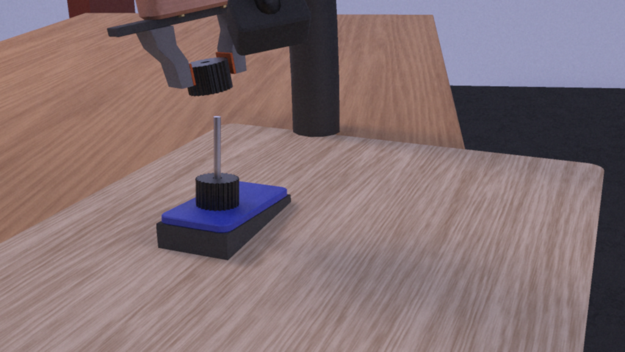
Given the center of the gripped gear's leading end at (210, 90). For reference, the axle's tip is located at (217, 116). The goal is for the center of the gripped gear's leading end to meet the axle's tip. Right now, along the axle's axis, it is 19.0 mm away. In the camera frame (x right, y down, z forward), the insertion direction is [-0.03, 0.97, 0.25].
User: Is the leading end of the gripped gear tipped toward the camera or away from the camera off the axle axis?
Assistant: away
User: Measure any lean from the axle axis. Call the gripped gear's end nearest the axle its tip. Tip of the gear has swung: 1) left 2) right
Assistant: 2
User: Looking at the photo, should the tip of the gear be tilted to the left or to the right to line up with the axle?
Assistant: To the left.
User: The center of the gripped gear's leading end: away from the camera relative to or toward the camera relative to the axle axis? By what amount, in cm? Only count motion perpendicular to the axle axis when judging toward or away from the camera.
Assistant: Hard to tell from this view: somewhere between 0.5 cm toward and 1.3 cm away. I'd look again from closer, or from another side.
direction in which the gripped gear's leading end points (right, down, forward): [0.15, 0.93, 0.32]
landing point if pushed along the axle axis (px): (211, 116)
